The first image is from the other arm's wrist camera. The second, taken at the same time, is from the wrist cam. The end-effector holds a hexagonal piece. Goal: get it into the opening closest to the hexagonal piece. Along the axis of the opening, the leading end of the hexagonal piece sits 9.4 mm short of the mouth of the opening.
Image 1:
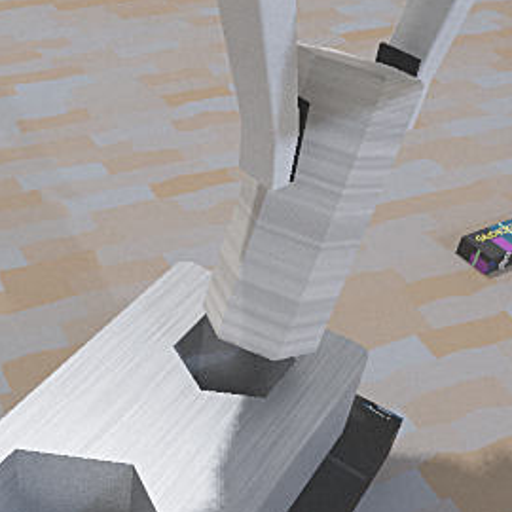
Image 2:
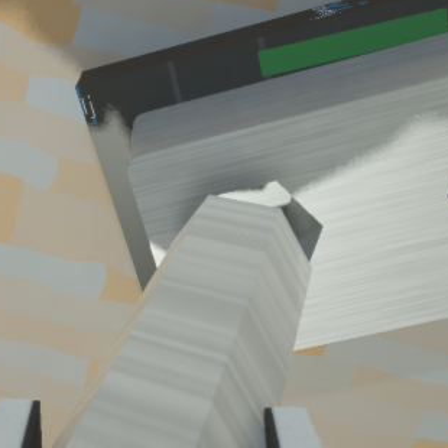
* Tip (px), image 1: (256, 331)
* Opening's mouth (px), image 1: (234, 353)
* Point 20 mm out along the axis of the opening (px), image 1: (242, 306)
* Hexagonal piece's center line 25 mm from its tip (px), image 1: (284, 257)
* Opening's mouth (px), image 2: (255, 242)
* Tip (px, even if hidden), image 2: (242, 250)
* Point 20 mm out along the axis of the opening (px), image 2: (266, 284)
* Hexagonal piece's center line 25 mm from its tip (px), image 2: (216, 313)
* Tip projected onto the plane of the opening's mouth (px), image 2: (238, 232)
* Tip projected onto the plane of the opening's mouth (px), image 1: (252, 352)
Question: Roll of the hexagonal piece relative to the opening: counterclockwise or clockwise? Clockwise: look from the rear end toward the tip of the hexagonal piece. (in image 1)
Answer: Clockwise
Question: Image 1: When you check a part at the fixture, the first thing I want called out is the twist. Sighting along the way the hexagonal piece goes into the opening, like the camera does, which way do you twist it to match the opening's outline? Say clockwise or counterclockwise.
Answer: counterclockwise
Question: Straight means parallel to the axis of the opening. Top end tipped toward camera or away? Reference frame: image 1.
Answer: away
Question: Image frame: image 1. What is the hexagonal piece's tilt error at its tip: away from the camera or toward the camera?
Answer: The tip is off by 19° toward the camera.
